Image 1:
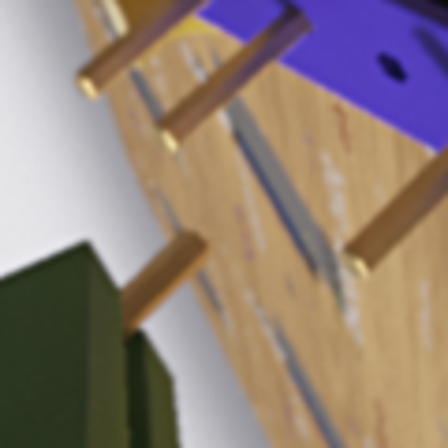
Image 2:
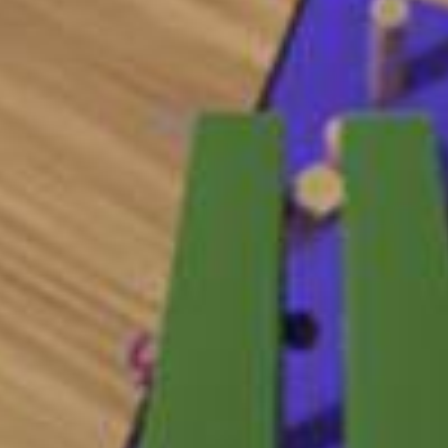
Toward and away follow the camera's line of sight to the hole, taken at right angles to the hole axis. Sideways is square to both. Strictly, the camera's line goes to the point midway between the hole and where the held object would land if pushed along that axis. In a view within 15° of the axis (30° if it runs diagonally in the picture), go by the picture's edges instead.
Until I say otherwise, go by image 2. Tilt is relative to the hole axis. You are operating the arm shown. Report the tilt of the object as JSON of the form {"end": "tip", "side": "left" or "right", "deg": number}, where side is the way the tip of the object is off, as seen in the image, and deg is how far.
{"end": "tip", "side": "left", "deg": 4.9}

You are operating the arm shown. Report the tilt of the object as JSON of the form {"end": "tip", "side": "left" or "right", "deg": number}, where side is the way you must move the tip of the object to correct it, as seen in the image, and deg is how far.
{"end": "tip", "side": "right", "deg": 4.9}

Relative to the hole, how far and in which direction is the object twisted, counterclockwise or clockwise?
It's twisted 19.6° counterclockwise.

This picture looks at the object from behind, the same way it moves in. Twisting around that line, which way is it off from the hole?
Counterclockwise.

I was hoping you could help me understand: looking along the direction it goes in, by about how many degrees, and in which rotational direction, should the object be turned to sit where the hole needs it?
19.6° clockwise

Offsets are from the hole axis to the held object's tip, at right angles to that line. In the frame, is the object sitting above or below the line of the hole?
Above

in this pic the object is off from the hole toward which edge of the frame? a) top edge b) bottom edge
a

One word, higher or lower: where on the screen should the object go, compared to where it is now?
lower

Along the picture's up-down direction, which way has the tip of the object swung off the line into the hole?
Upward

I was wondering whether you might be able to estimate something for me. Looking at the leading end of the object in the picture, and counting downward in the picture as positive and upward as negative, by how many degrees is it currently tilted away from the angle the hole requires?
-8.6°

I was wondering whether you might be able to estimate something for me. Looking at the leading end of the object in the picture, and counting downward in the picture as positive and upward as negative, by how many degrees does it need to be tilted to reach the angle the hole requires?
+8.6°
